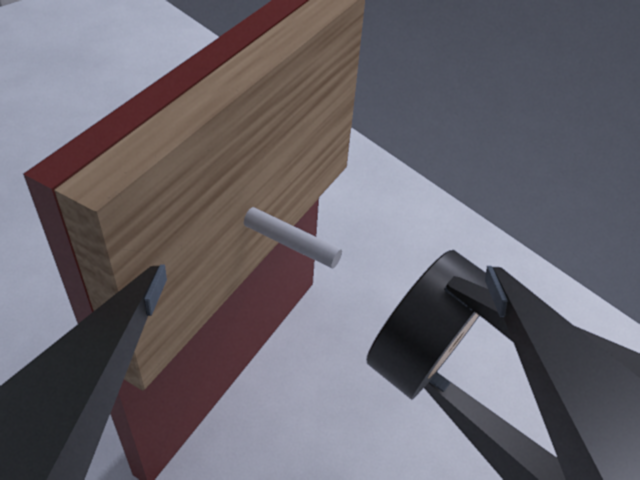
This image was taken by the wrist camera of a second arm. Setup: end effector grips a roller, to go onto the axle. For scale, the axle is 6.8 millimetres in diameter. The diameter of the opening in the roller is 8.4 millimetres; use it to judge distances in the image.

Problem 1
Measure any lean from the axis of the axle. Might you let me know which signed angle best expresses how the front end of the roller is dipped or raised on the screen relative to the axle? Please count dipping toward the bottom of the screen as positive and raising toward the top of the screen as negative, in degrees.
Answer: -11°
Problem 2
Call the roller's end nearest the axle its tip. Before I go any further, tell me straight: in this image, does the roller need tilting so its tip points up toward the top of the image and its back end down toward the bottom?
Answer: No
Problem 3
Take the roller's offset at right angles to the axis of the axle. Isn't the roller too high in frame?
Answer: No
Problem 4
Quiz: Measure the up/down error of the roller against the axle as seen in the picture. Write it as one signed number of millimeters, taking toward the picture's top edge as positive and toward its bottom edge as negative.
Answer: -3 mm
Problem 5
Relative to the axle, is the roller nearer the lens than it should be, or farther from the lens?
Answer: Farther
